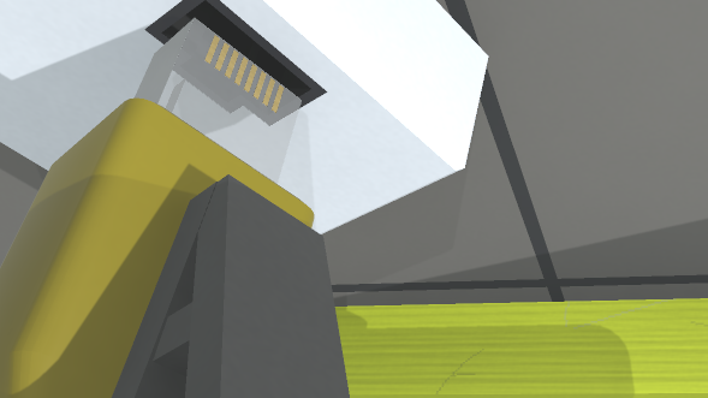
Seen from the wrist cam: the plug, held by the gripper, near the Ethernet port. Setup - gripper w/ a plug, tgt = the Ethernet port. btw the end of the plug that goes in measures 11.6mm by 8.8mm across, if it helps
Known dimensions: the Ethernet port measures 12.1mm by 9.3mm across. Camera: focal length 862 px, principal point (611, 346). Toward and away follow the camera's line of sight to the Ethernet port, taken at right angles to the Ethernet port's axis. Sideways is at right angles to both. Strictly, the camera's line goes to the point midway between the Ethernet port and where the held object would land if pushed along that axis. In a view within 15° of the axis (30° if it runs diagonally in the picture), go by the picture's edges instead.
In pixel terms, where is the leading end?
(230, 75)
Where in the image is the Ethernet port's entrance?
(238, 61)
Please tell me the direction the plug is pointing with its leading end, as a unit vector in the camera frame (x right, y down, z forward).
[0.00, -0.83, 0.55]
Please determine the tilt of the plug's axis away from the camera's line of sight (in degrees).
44°
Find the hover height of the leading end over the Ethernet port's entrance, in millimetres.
2.0 mm
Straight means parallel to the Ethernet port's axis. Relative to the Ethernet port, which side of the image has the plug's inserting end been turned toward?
Left
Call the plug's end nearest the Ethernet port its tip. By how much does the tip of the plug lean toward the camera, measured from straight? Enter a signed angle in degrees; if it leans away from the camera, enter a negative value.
-4°
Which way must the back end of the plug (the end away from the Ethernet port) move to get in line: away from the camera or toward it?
Away from the camera
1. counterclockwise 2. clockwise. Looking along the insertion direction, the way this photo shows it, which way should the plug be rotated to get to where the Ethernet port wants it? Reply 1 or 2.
2
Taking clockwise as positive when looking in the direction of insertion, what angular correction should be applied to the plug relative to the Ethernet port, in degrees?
2°
